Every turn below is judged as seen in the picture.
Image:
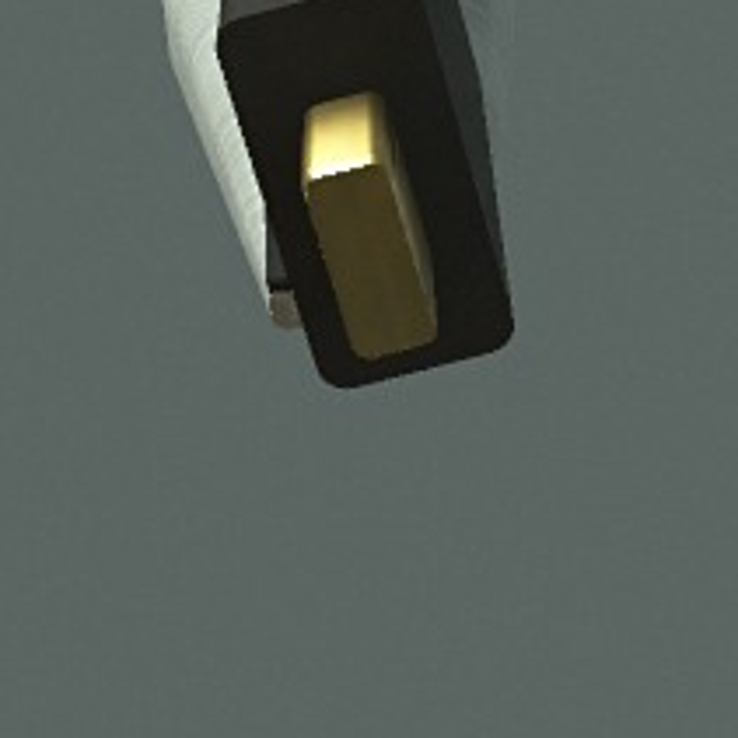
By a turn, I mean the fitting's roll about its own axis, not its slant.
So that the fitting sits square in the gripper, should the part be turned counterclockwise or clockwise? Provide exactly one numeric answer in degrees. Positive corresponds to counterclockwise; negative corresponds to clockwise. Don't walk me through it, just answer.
-10.5
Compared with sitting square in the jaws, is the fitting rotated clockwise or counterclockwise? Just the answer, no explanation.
counterclockwise
